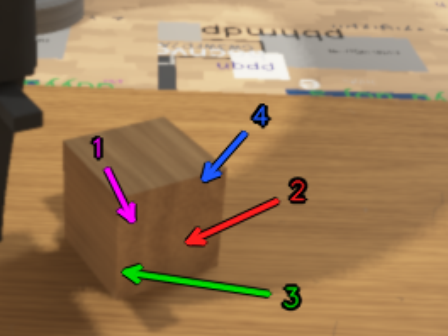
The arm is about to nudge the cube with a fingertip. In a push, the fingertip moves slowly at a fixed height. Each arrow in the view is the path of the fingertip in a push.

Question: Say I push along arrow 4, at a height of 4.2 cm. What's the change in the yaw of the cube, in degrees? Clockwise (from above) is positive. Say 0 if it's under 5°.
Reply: 19
